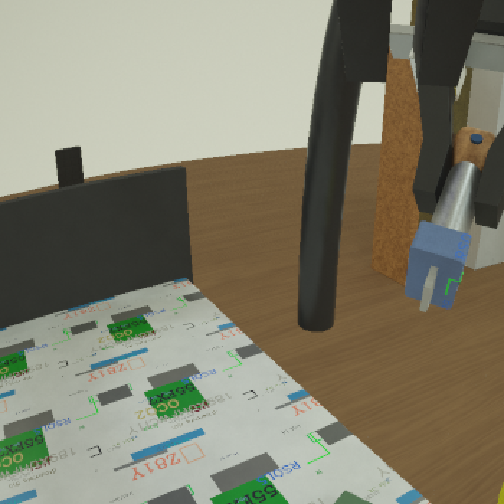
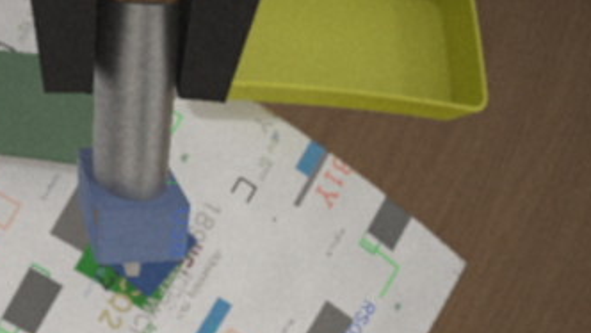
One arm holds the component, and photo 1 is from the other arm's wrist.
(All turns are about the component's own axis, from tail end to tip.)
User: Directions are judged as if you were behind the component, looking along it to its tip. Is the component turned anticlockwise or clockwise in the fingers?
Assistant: anticlockwise
